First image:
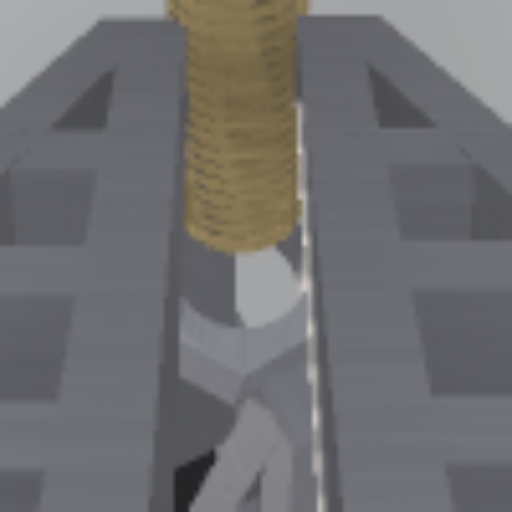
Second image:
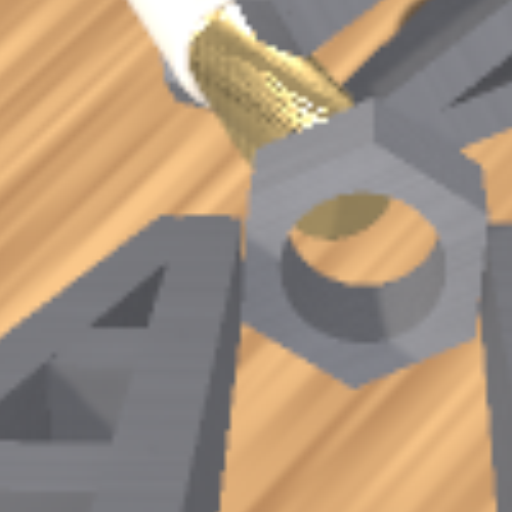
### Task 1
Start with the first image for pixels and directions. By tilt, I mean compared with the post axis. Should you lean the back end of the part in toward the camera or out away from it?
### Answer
toward

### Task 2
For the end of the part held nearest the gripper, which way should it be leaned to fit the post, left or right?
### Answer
right
